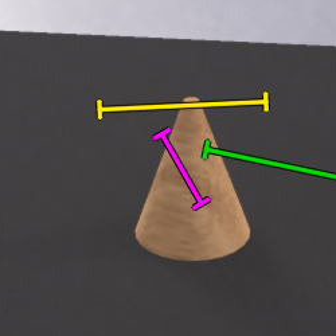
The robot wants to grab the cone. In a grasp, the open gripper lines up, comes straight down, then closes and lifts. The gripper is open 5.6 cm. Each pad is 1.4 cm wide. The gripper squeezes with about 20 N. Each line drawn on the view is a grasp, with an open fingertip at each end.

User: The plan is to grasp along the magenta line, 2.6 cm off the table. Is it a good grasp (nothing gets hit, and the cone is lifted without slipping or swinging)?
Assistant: Yes
